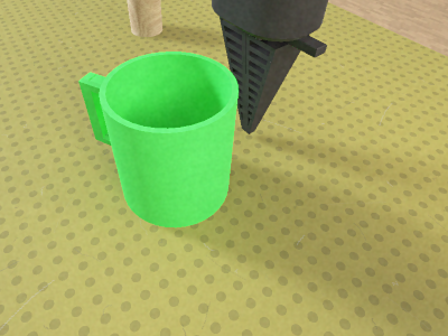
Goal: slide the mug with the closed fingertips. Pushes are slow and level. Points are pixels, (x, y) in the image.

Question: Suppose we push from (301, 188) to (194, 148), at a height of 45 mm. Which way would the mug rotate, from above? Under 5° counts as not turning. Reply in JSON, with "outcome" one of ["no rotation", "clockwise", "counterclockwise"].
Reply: {"outcome": "no rotation"}
